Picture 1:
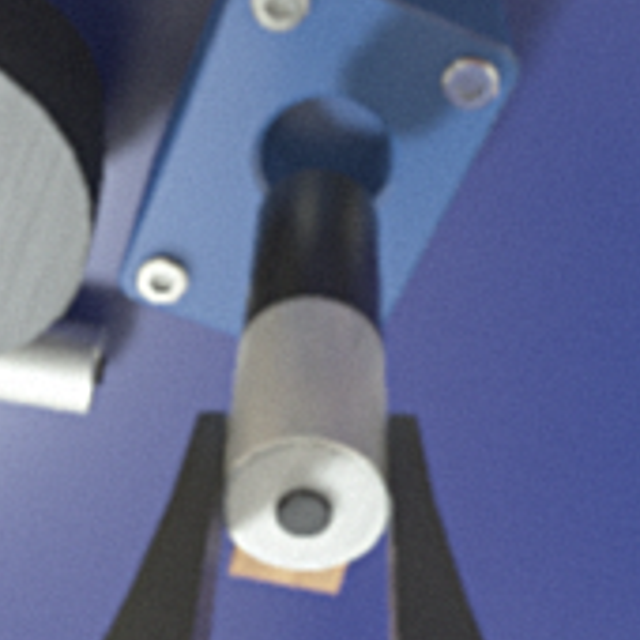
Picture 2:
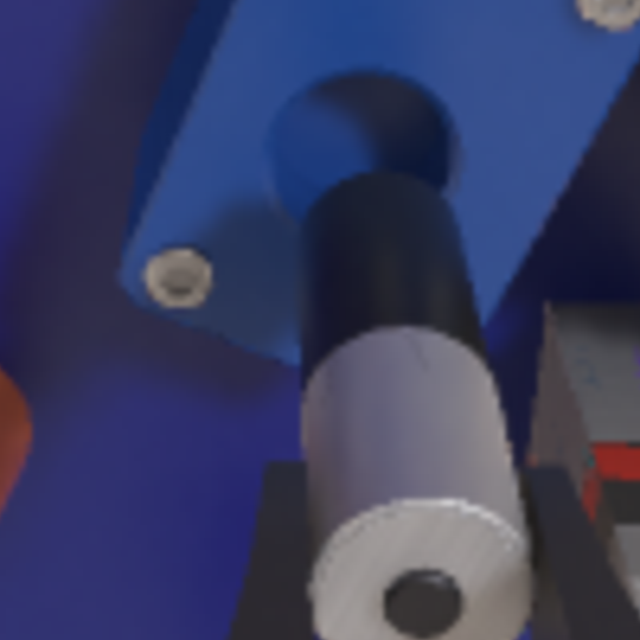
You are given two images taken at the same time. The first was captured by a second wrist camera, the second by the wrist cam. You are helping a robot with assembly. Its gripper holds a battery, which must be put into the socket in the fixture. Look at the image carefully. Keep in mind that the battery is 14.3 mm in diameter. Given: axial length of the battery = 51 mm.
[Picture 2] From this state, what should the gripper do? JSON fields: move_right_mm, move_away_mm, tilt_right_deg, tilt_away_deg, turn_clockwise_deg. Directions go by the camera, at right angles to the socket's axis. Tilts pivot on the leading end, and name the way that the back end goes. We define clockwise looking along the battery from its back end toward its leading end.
{"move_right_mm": -0.6, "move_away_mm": -0.5, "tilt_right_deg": 0, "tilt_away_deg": 0, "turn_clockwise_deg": 0}
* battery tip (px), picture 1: (317, 223)
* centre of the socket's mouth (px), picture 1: (326, 162)
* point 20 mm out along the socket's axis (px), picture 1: (323, 240)
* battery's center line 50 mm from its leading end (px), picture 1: (304, 508)
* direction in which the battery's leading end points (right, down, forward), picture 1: [0.01, -0.53, 0.85]
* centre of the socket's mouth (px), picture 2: (361, 165)
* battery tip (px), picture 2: (378, 246)
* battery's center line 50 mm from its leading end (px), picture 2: (422, 597)
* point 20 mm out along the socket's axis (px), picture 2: (372, 259)
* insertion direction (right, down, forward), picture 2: [0.01, -0.56, 0.83]
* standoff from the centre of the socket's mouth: 16.6 mm
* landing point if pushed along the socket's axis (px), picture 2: (368, 169)
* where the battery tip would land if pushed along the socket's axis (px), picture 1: (320, 159)
